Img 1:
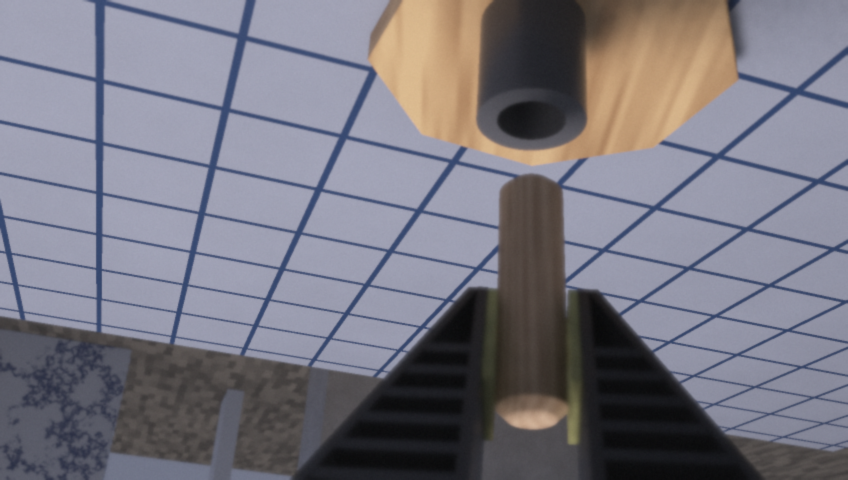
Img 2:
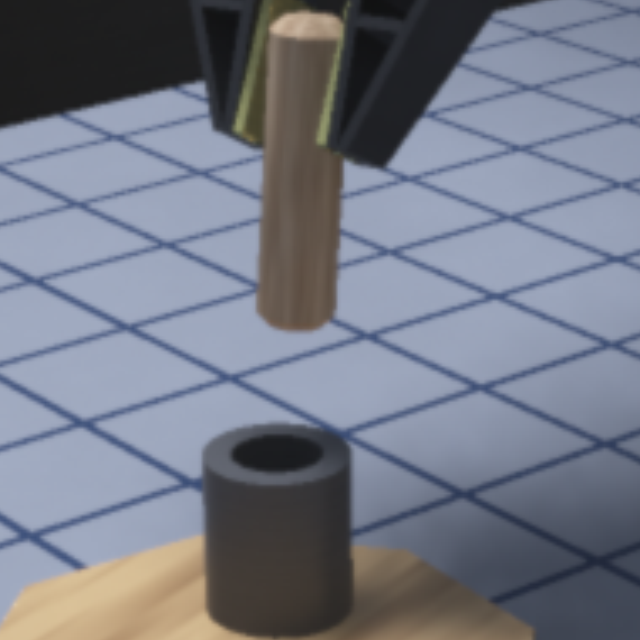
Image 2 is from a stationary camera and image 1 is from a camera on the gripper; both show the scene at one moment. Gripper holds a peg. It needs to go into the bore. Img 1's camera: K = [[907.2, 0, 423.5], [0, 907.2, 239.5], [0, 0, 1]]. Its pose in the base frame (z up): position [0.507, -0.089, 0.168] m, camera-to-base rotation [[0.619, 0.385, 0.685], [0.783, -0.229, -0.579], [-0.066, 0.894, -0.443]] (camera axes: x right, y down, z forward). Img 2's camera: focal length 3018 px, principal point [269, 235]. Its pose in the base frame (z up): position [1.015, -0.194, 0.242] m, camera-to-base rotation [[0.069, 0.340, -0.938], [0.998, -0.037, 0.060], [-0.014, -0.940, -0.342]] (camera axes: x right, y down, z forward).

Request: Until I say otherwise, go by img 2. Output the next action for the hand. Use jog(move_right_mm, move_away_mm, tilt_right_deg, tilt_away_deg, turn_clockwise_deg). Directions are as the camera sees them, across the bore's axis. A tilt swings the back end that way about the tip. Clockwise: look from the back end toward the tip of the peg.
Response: jog(-2.8, -4.7, -3, -4, 0)
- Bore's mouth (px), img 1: [531, 121]
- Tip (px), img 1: [531, 186]
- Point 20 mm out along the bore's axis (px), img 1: [529, 213]
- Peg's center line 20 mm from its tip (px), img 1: [531, 285]
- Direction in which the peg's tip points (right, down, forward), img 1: [0.06, -0.85, 0.53]
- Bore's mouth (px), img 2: [276, 453]
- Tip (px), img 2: [295, 323]
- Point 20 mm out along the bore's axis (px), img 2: [275, 320]
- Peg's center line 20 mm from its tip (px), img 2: [302, 185]
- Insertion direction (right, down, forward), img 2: [0.01, 0.94, 0.34]
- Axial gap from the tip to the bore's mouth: 17.6 mm
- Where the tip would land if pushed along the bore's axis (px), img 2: [296, 439]
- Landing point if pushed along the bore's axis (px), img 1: [532, 104]

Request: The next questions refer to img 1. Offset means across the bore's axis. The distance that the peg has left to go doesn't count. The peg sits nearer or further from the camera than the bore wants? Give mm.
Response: Nearer, 5.5 mm.

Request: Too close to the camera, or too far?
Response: Too close.
